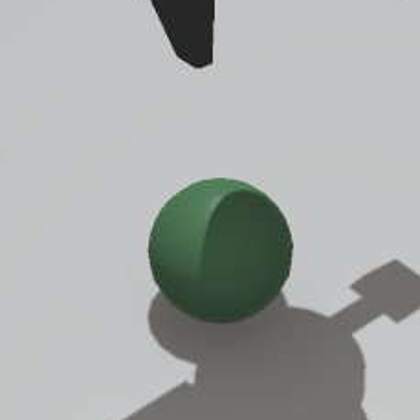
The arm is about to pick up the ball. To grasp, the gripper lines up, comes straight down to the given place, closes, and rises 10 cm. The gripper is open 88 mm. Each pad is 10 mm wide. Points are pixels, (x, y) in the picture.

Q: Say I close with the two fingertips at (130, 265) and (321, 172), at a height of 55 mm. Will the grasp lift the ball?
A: No
